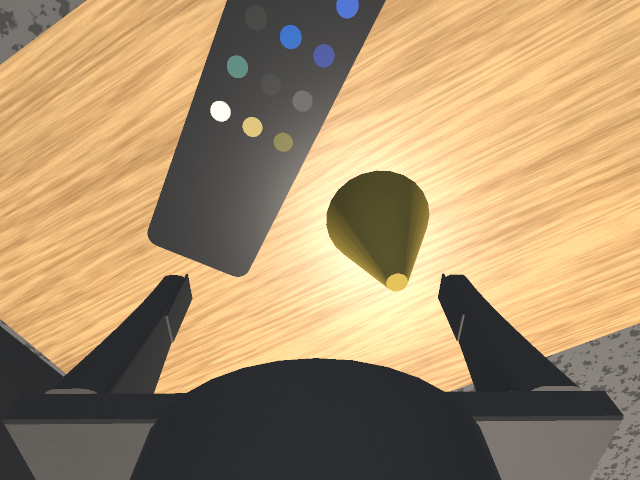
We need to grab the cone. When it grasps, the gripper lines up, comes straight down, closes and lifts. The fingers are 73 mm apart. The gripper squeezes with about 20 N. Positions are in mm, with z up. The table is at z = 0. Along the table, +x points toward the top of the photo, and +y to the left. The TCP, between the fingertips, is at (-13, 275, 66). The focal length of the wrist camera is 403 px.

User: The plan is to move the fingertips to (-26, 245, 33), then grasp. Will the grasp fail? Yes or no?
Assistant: No

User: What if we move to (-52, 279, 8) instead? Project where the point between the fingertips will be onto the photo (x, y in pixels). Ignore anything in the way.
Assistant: (306, 282)

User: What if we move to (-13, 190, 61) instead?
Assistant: (595, 276)

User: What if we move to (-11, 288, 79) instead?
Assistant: (264, 309)

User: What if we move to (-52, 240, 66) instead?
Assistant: (417, 378)

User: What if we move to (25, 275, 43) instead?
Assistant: (314, 138)

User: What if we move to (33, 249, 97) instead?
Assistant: (468, 171)

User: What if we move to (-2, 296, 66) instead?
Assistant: (240, 253)
